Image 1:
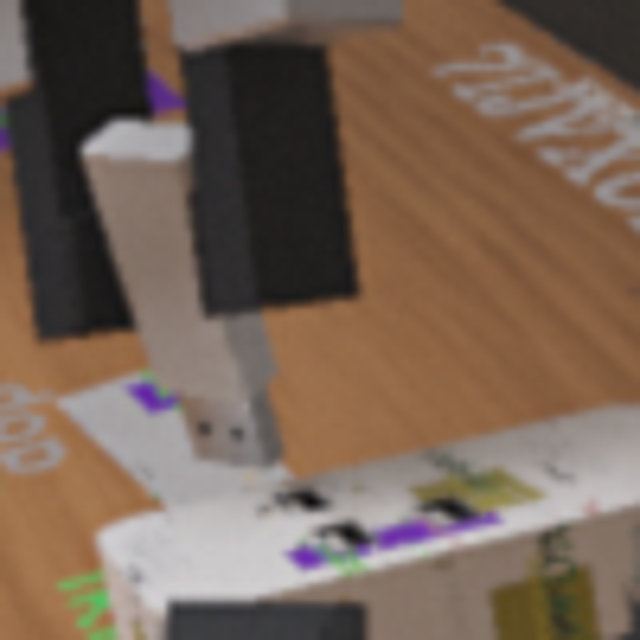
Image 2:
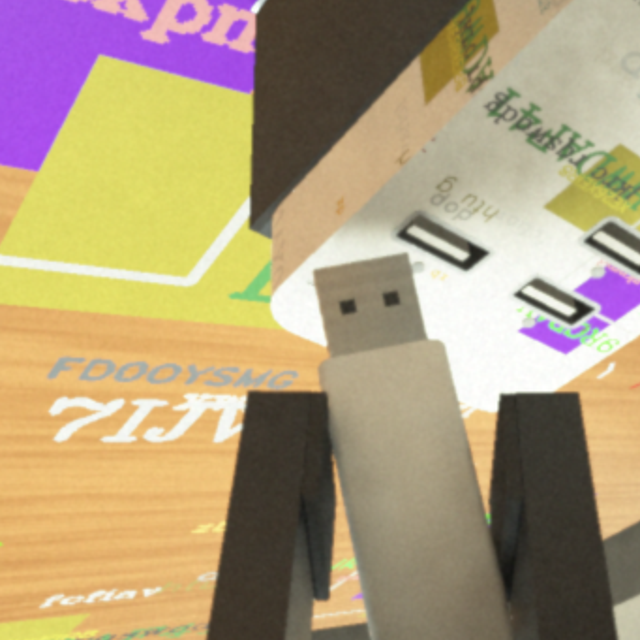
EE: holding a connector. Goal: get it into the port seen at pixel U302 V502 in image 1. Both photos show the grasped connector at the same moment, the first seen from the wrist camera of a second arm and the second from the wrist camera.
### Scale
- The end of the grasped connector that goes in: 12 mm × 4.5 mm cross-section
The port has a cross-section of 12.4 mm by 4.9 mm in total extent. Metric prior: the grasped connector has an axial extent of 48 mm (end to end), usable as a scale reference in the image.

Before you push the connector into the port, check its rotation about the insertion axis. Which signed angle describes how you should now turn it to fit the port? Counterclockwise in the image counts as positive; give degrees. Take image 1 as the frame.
-39°
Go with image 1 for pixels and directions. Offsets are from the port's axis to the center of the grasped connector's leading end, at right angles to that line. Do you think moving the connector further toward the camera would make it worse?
No
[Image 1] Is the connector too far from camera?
Yes
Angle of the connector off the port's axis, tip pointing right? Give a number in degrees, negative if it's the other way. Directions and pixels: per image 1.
5
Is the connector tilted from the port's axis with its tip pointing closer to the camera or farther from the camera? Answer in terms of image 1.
Farther
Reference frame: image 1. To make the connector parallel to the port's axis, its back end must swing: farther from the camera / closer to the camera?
Farther
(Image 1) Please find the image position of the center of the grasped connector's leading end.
(241, 456)
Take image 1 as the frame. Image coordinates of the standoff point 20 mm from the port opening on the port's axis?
(275, 350)
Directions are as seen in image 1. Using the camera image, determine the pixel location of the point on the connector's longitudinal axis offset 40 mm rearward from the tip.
(161, 194)
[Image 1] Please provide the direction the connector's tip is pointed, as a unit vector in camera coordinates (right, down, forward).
[0.20, 0.78, 0.60]
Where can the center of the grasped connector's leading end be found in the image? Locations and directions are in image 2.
(360, 266)
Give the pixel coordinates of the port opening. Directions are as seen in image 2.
(443, 244)
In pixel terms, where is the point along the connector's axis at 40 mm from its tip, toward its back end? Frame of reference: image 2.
(431, 591)
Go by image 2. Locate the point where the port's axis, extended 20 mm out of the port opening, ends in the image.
(459, 370)
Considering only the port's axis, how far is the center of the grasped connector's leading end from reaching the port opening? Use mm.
5.3 mm
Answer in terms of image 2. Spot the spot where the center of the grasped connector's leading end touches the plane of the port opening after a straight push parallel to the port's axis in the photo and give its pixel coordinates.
(358, 235)
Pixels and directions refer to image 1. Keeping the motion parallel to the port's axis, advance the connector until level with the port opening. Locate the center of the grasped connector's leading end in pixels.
(248, 495)
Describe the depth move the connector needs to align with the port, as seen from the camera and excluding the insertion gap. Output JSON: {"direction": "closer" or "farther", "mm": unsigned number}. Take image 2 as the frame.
{"direction": "farther", "mm": 3.1}
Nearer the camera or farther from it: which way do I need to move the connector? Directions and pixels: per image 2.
Farther from it.
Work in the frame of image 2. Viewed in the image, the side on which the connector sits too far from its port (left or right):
Left
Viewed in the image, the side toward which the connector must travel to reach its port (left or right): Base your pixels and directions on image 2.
Right
